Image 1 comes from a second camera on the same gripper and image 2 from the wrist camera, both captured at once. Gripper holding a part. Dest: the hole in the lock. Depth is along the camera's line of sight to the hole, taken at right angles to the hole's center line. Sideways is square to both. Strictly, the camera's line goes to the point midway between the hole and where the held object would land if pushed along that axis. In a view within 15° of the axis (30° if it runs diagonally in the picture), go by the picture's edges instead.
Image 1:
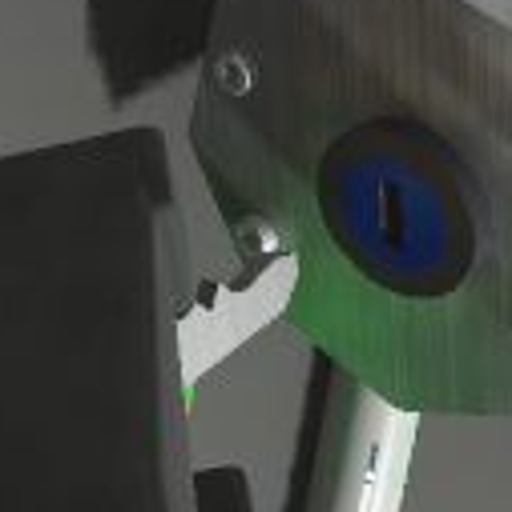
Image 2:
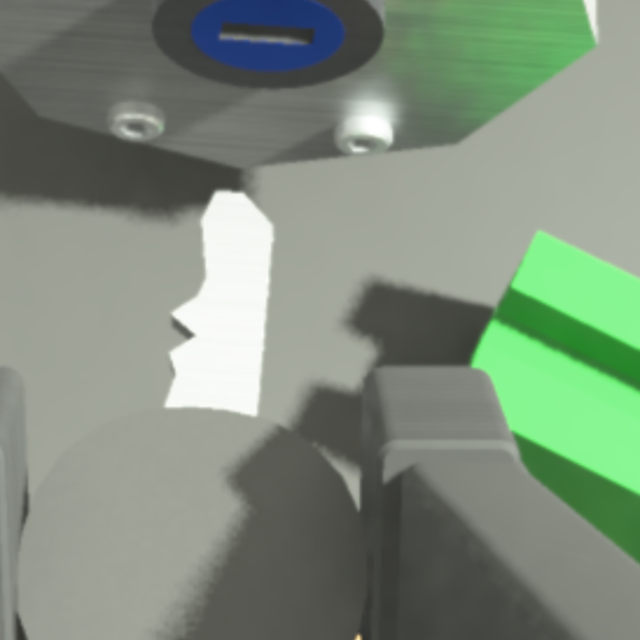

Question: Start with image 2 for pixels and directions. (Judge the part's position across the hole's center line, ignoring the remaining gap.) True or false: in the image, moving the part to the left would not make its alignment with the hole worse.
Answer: False

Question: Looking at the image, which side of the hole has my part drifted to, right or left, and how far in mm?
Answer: Left, 2.8 mm

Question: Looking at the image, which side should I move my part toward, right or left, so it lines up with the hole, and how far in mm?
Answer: Right, 2.8 mm

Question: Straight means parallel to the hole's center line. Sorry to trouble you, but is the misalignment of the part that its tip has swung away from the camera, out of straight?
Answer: Yes

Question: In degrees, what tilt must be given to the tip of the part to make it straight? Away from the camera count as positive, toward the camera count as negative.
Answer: -6°

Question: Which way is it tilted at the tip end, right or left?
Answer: right
